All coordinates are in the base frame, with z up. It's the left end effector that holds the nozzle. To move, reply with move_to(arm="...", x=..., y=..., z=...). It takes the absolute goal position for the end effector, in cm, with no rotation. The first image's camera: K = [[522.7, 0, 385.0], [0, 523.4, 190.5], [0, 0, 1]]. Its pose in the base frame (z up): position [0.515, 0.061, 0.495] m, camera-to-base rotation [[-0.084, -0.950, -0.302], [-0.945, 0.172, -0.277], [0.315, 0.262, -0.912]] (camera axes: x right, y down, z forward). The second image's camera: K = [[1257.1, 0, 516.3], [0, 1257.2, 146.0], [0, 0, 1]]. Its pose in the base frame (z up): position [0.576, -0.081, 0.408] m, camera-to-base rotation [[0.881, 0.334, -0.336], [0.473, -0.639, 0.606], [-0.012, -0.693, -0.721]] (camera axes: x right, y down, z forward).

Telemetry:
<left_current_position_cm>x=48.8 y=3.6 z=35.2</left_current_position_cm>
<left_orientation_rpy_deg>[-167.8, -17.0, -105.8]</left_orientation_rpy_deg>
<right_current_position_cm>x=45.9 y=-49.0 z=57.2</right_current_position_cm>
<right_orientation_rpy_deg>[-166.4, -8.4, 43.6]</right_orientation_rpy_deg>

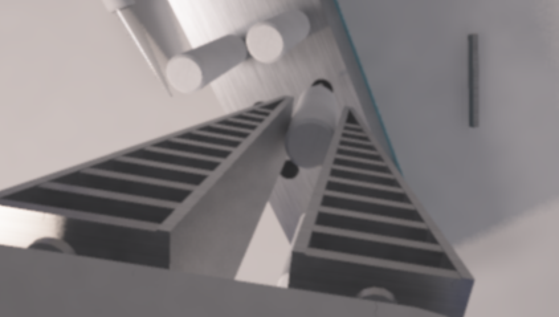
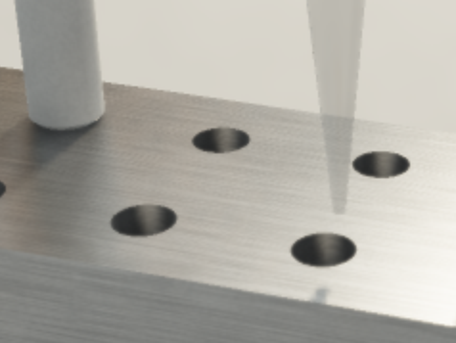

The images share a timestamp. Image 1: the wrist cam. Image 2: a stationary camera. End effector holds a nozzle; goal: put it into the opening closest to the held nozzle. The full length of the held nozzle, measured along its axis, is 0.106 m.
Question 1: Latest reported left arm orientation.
[-167.8, -17.0, -105.8]
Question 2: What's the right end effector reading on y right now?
-49.0
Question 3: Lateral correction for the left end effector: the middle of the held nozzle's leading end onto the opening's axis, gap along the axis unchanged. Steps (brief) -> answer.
Now at x=48.8 y=3.6 z=35.2
Move by x=-0.4 y=0.1 z=-0.1
x: 48.8 - 0.4 = 48.4
y: 3.6 + 0.1 = 3.7
z: 35.2 - 0.1 = 35.1
Answer: move_to(arm="left", x=48.4, y=3.7, z=35.1)
